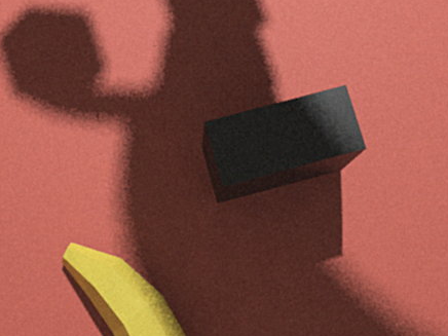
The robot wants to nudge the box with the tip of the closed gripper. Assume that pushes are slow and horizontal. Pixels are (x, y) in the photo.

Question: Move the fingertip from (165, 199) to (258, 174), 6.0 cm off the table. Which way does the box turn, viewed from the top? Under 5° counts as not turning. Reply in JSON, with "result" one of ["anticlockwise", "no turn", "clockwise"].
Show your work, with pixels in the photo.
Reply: In the photo, it goes mostly right.
The center of mass is at (277, 147). Projected to the push's height, it's at (283, 138).
The push's line passes below the center of mass.
Pushing right, below the center of mass, turns it counterclockwise.
Answer: {"result": "anticlockwise"}
